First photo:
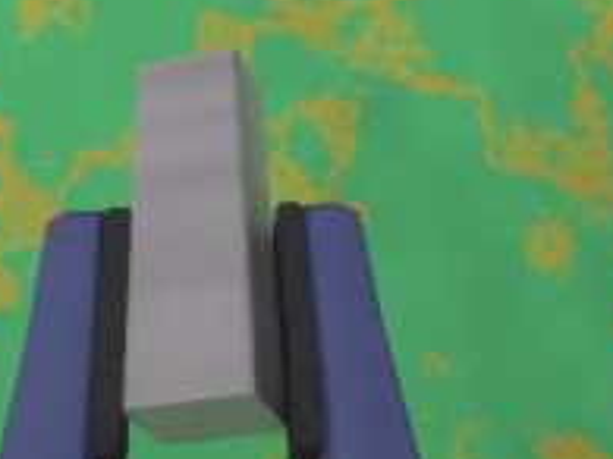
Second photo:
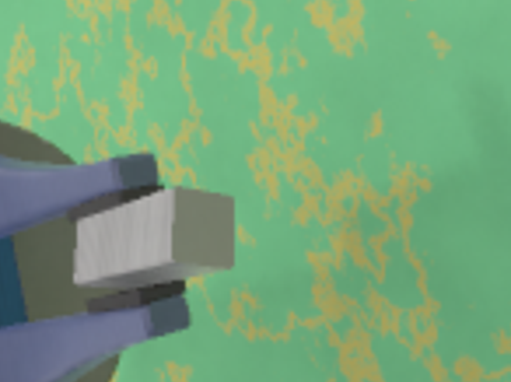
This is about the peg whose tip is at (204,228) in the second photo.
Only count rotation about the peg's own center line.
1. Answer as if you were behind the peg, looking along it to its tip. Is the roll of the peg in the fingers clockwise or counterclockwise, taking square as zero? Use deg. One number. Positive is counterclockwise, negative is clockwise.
+17.3
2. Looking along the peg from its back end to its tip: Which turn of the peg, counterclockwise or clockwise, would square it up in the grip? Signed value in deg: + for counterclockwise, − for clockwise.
-17.3
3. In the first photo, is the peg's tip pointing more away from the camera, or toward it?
away
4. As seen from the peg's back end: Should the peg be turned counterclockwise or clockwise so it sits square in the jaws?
clockwise
